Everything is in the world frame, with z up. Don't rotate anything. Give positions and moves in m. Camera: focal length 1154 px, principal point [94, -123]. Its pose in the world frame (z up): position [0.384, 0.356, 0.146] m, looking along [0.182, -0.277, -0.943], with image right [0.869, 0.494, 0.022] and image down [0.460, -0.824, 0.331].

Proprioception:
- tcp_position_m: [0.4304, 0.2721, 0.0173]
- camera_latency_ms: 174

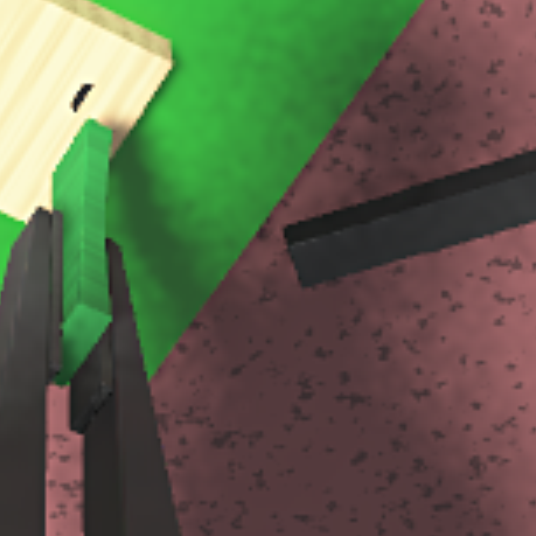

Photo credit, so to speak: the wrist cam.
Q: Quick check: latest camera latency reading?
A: 174 ms
